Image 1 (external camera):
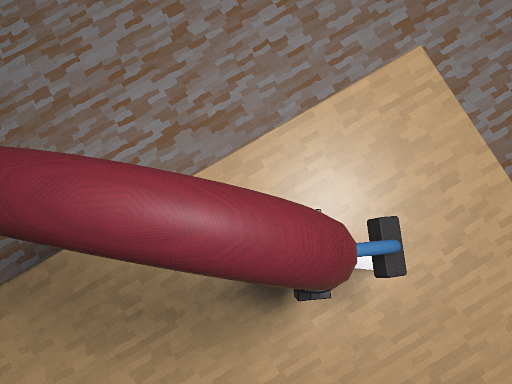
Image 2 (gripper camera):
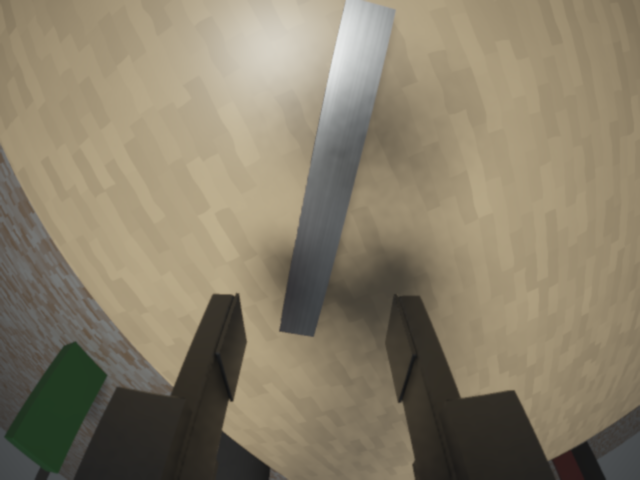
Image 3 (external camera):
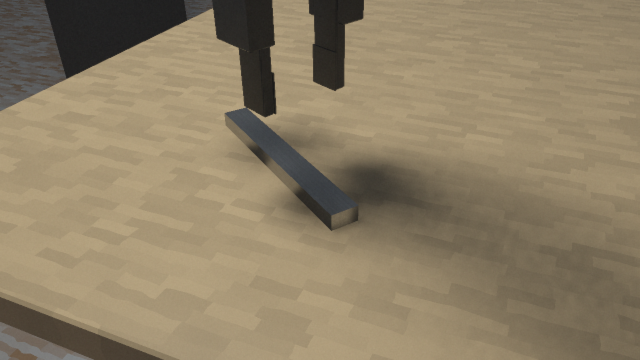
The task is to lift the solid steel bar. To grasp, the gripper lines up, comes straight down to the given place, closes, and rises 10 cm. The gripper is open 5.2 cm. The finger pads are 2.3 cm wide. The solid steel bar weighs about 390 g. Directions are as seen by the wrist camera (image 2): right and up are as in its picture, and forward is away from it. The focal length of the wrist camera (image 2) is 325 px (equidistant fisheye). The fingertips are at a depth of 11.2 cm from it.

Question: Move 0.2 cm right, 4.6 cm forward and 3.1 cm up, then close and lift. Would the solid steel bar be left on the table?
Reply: Yes

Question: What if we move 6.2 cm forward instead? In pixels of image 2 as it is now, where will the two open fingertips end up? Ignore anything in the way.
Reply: [269, 291] and [365, 292]

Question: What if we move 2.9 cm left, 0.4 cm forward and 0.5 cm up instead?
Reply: [174, 300] and [308, 305]

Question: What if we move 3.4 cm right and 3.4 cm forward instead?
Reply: [333, 301] and [441, 299]

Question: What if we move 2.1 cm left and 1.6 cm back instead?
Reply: [171, 326] and [332, 334]

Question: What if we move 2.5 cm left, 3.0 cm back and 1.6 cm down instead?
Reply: [148, 385] and [319, 401]

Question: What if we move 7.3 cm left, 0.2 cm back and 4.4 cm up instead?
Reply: [81, 201] and [187, 196]

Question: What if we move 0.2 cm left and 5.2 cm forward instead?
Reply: [262, 294] and [363, 295]
